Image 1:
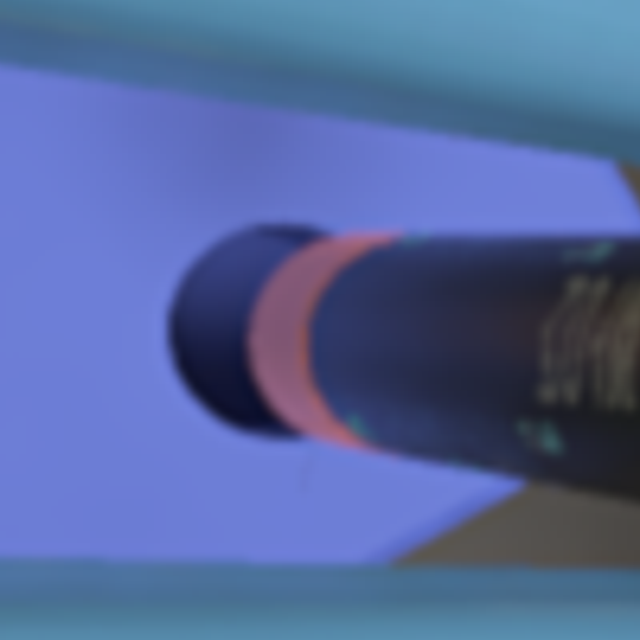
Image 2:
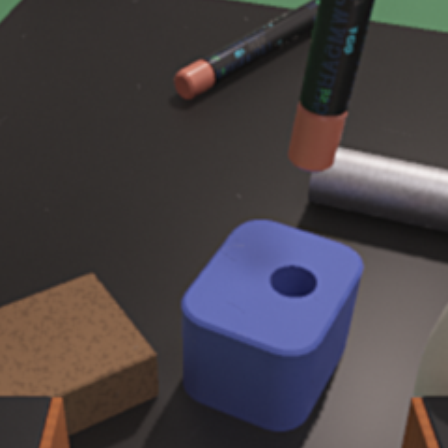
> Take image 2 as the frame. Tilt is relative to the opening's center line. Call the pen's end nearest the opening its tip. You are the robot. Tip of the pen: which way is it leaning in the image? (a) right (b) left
b
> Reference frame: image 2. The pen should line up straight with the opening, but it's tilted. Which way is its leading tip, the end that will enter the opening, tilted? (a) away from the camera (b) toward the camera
b
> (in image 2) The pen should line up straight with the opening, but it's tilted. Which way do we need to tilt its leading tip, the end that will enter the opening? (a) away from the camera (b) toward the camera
a
